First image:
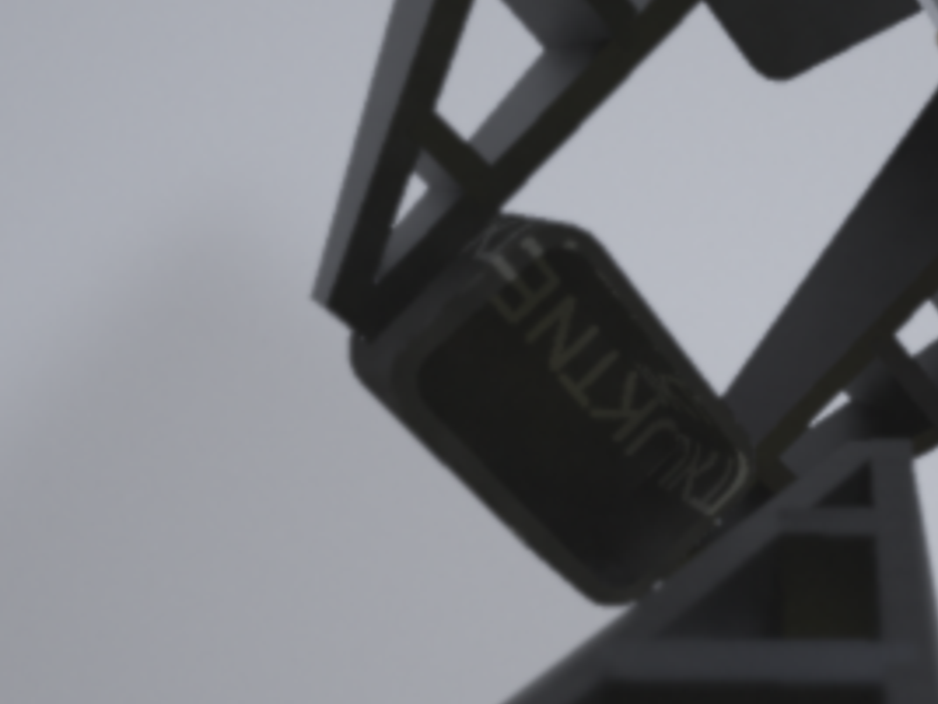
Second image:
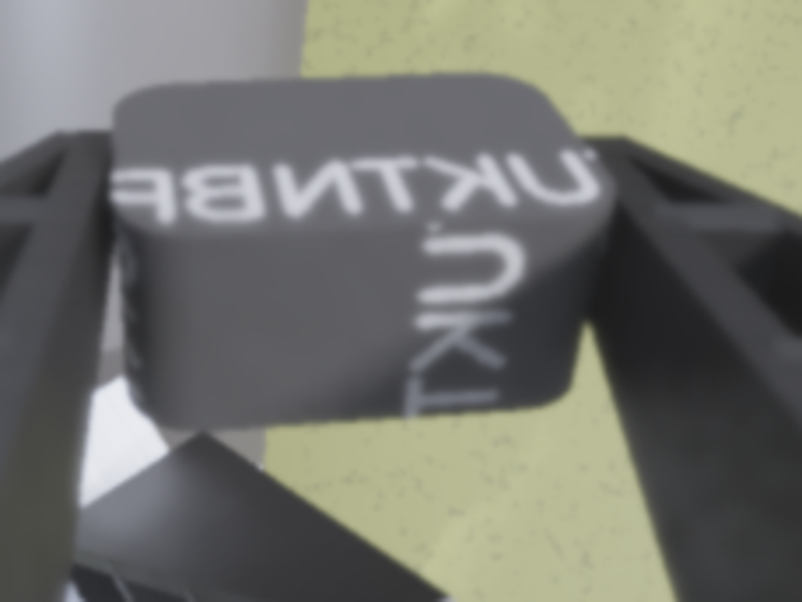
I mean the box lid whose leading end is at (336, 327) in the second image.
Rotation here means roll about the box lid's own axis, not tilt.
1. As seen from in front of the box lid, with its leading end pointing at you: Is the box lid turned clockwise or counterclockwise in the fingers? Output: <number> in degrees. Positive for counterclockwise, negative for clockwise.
-7

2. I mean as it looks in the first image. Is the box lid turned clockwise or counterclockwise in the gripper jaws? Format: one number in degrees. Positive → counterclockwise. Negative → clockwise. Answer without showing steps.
-7

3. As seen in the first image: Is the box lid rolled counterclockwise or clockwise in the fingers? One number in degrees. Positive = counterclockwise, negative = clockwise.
-7

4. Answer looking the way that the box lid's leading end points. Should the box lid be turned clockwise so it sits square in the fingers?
Yes
